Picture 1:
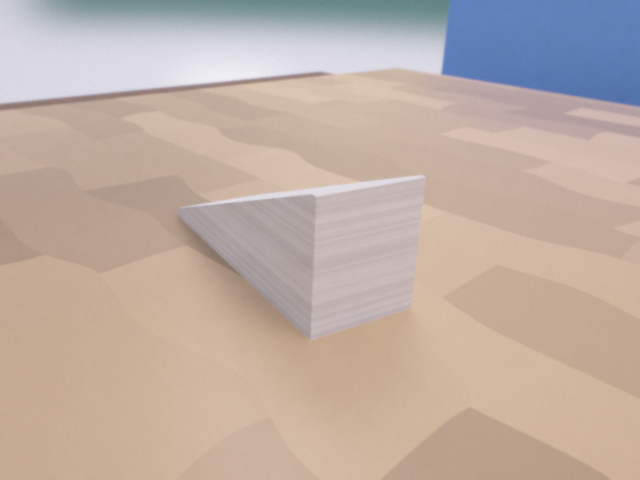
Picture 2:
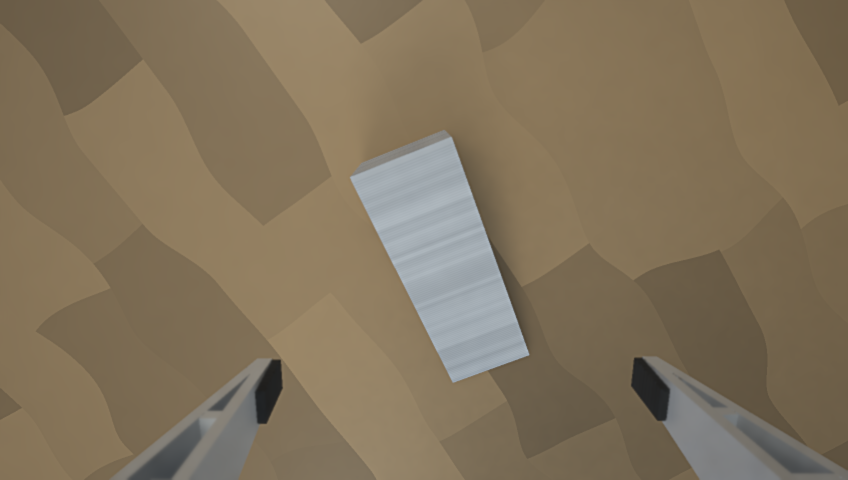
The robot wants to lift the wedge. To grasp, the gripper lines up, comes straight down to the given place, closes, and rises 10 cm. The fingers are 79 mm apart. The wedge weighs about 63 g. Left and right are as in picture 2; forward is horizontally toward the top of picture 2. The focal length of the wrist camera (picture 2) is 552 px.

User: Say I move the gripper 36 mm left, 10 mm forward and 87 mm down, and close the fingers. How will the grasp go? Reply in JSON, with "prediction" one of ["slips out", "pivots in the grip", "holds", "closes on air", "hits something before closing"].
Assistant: {"prediction": "hits something before closing"}

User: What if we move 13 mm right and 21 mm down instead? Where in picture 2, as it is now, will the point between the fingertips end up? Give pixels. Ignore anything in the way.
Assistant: [502, 333]

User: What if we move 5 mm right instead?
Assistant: [479, 372]
